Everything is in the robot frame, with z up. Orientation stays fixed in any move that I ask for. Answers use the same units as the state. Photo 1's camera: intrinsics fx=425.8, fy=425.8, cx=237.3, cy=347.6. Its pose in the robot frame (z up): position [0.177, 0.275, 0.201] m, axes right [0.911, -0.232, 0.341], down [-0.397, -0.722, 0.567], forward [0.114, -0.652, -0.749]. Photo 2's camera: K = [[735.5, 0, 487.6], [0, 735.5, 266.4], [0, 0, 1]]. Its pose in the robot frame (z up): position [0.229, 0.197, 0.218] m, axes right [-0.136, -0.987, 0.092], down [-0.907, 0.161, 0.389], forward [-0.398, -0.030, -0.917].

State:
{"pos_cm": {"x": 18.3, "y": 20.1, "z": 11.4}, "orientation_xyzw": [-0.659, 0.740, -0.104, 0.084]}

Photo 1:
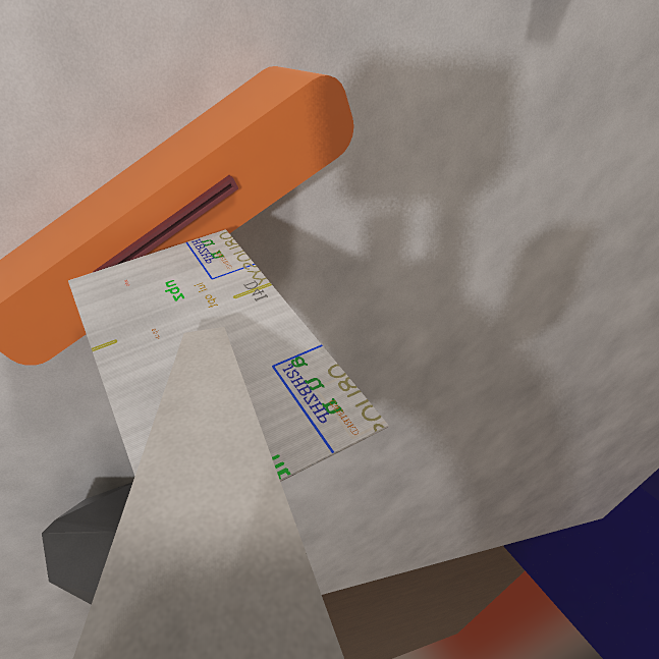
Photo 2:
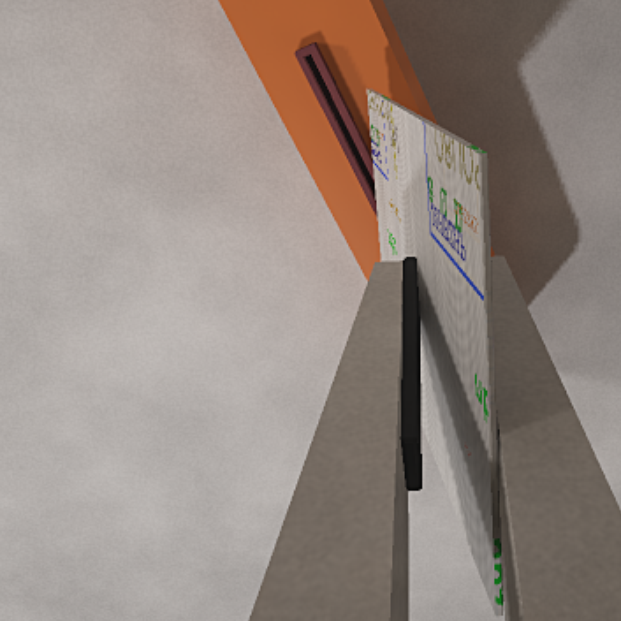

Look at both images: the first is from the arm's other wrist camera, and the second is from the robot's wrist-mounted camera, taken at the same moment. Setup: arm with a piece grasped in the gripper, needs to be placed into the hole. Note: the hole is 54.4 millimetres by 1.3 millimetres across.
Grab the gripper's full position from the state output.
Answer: {"x": 18.3, "y": 20.1, "z": 11.4}
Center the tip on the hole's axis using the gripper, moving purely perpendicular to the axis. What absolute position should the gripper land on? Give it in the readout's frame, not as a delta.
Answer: {"x": 19.1, "y": 20.3, "z": 11.4}
